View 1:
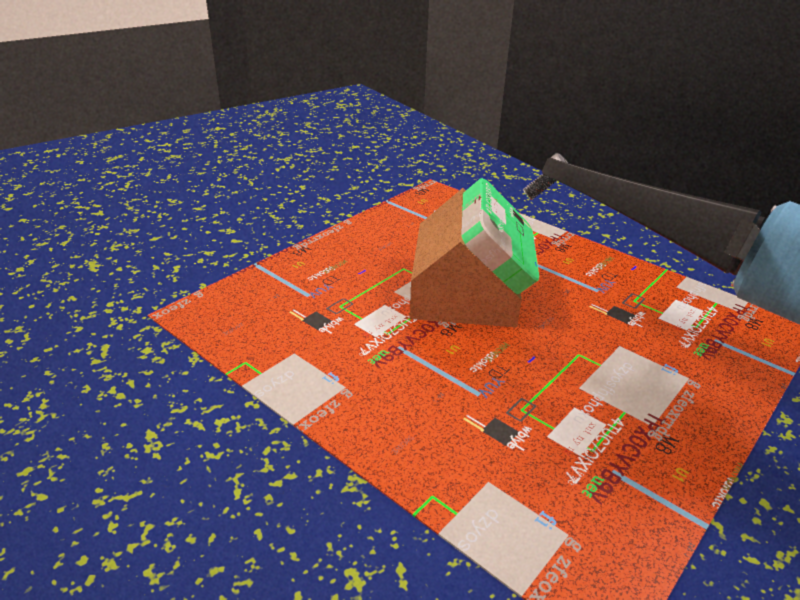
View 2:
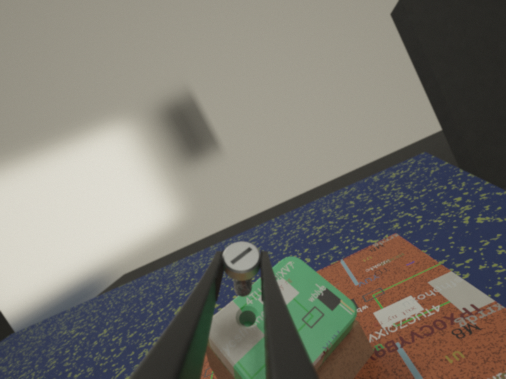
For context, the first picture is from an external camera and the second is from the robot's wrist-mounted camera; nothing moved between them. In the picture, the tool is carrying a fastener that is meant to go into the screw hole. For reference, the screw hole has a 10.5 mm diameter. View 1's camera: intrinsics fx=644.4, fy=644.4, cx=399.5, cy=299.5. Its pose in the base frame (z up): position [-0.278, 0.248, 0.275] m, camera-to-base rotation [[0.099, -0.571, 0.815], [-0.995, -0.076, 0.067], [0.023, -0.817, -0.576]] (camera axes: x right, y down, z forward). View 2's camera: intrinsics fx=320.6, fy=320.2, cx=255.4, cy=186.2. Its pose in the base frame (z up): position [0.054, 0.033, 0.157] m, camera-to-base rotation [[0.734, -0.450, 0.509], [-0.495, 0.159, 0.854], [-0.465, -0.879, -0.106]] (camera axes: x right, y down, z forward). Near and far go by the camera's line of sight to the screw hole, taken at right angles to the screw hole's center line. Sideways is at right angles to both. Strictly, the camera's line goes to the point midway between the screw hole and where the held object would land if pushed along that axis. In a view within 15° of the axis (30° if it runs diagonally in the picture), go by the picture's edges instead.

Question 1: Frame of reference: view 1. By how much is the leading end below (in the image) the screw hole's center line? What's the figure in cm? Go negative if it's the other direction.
-0.21
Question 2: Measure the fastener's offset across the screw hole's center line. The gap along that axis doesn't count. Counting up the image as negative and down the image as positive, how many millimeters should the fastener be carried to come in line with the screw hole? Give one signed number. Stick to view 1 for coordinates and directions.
+2.1 mm
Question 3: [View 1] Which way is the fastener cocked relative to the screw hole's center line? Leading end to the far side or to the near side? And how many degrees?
0°
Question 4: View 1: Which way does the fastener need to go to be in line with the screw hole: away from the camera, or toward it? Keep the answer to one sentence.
It needs to go away from the camera.
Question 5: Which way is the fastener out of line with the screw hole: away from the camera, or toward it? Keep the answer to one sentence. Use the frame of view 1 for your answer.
It is out of line toward the camera.
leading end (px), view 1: (527, 194)
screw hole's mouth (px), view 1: (496, 223)
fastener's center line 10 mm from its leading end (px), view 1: (540, 184)
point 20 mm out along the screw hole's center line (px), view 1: (519, 205)
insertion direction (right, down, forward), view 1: [-0.70, 0.54, 0.47]
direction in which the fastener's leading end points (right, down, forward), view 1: [-0.70, 0.54, 0.47]
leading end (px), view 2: (243, 289)
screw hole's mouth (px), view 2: (247, 316)
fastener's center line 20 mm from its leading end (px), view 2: (242, 268)
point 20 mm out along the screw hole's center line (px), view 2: (246, 300)
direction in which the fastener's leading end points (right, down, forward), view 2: [0.00, 0.75, 0.66]
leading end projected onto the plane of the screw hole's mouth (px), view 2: (244, 314)
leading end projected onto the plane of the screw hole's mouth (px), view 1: (493, 221)
